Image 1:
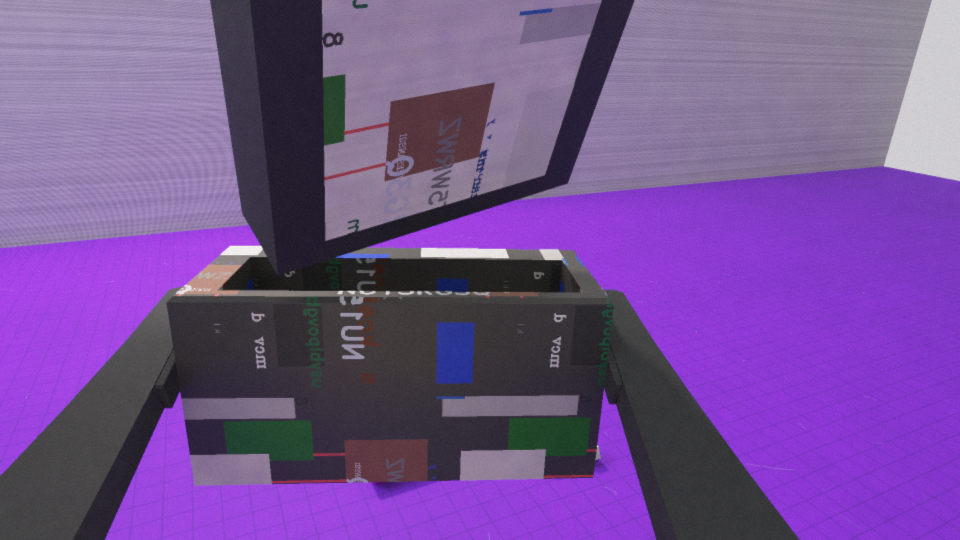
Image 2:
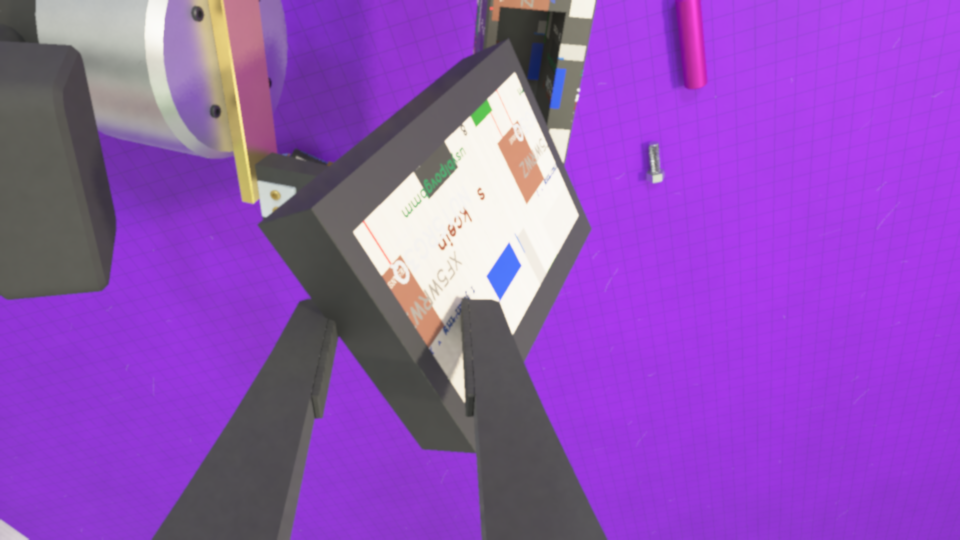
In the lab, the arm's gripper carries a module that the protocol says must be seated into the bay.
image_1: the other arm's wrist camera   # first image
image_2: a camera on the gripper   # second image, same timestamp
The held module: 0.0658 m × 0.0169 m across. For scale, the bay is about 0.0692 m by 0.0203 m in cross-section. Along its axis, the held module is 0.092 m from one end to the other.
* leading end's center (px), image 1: [421, 197]
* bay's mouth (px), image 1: [407, 273]
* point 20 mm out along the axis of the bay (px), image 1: [406, 177]
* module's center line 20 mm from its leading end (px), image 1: [433, 111]
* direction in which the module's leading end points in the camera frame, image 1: [-0.18, 0.68, 0.71]
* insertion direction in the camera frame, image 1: [-0.03, 0.94, 0.33]
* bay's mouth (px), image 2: [518, 119]
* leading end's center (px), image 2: [530, 147]
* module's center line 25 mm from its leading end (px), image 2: [499, 187]
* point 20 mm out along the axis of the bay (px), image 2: [525, 144]
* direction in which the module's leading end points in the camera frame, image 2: [0.41, -0.60, 0.69]
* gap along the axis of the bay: 15.5 mm
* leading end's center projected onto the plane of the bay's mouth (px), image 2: [524, 128]
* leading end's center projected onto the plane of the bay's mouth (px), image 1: [421, 269]
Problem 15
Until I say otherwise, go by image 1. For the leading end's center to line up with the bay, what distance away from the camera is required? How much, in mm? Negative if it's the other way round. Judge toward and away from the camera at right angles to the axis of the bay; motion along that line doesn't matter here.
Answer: -2.5
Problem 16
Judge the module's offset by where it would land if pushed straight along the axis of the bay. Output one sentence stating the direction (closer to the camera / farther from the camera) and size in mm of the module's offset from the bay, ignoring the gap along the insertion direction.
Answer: The module is 2.5 mm farther from the camera.
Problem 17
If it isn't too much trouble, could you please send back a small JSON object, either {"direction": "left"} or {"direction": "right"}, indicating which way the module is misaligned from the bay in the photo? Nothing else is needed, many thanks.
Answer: {"direction": "right"}
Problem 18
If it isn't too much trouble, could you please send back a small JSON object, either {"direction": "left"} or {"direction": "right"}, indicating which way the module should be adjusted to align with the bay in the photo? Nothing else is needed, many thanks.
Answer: {"direction": "left"}
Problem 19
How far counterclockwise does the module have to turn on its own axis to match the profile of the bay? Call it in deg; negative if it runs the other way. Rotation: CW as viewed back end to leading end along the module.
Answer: -33
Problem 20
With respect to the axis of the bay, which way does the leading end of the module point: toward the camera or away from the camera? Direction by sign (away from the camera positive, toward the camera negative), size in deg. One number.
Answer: 28
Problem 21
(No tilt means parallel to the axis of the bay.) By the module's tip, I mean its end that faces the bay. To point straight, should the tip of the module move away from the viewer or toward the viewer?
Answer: toward
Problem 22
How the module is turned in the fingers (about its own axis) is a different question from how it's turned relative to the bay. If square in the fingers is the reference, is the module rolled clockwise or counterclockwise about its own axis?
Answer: counterclockwise
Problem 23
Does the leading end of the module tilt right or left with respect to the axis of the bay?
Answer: left
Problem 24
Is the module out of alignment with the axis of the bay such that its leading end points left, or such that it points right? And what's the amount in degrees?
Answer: left, 6°
